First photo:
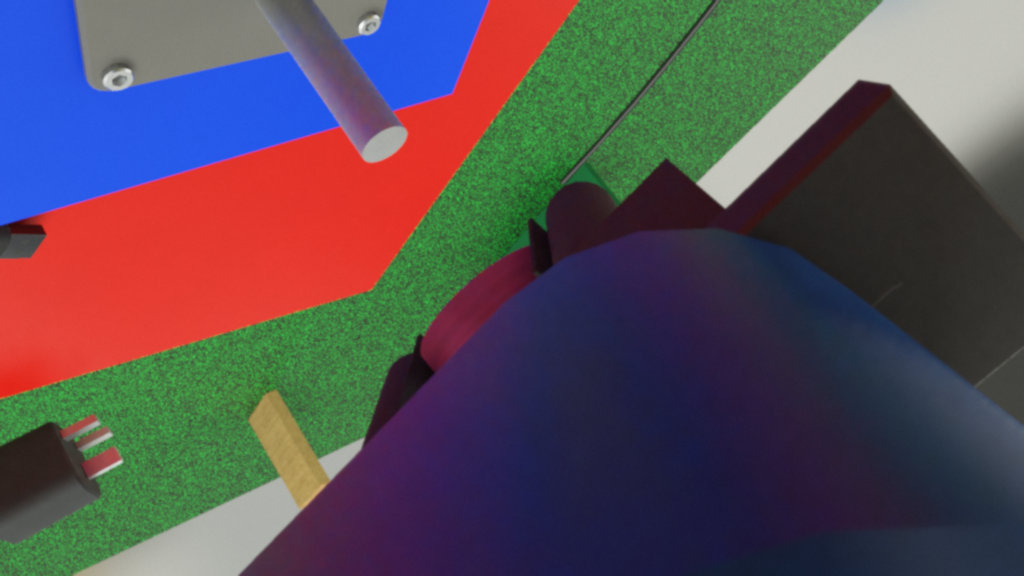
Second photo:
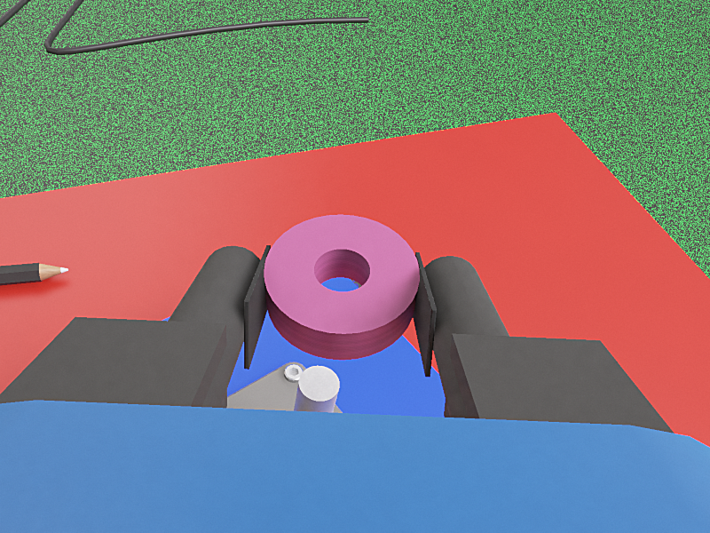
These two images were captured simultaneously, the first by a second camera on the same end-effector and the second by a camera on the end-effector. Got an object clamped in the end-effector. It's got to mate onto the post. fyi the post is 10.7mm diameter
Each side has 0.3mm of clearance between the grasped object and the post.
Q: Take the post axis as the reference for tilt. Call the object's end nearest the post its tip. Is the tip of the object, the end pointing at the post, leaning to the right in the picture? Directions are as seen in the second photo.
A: Yes
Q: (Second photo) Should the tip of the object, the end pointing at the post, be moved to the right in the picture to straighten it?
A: No
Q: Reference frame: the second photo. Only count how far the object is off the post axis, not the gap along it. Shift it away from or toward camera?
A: Away
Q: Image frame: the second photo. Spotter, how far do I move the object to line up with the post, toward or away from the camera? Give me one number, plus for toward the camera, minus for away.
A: -4.2 mm
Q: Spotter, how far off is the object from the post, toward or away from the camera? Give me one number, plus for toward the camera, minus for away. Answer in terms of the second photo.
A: +4.2 mm
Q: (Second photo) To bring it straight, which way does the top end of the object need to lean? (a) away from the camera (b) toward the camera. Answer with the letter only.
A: a
